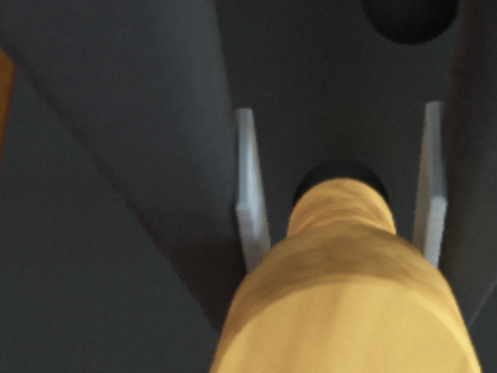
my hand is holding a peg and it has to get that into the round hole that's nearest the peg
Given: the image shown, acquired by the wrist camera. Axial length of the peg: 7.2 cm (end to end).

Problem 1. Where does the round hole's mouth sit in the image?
[340, 211]

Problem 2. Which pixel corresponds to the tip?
[341, 232]

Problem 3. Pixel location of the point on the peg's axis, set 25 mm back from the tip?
[341, 276]

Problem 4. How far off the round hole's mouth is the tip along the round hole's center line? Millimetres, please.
Unclear when looking along the axis: roughly 12 to 30 mm. A side view would settle it.

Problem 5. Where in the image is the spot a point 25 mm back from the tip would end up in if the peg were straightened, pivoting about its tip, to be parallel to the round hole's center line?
[341, 276]

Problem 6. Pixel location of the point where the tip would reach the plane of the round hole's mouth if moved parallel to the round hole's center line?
[340, 211]

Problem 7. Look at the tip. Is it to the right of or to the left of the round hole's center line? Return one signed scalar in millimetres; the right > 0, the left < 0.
0
